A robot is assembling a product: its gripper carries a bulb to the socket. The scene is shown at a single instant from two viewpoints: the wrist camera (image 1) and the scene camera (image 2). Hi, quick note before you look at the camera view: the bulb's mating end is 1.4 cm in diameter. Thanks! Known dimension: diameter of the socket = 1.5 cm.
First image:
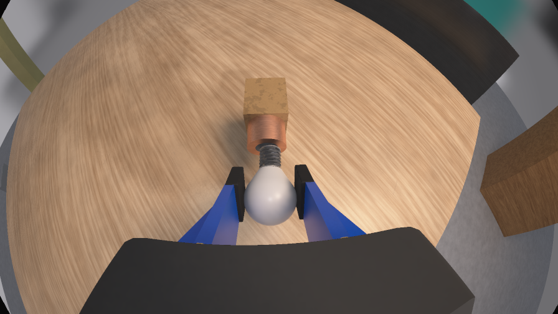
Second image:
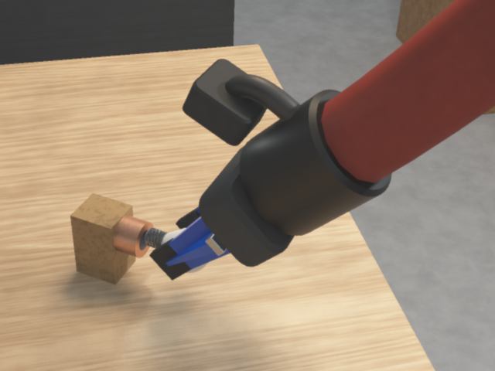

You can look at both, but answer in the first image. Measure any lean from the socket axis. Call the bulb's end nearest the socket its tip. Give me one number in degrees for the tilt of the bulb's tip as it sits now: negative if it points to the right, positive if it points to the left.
-2°

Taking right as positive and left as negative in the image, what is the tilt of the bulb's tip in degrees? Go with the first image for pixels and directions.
2°

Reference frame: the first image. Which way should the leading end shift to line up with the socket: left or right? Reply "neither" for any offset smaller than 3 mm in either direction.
neither

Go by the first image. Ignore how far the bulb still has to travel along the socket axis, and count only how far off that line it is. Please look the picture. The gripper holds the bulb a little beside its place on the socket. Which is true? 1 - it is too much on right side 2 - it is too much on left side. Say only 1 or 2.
1

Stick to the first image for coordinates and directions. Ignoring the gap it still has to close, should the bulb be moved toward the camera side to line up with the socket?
No

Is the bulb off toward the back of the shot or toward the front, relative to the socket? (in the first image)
Toward the front
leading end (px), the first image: (270, 149)
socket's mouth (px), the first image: (266, 148)
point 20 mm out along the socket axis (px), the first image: (267, 177)
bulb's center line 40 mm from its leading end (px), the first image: (270, 212)
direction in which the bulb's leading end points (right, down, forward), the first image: [-0.02, -0.92, 0.39]
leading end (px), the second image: (149, 236)
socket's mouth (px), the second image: (144, 240)
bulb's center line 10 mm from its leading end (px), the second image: (161, 240)
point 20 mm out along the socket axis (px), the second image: (169, 248)
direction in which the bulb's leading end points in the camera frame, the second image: [-0.90, -0.29, 0.33]
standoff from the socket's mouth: 2.4 mm
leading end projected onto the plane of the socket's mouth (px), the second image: (146, 235)
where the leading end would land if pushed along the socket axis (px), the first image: (270, 146)
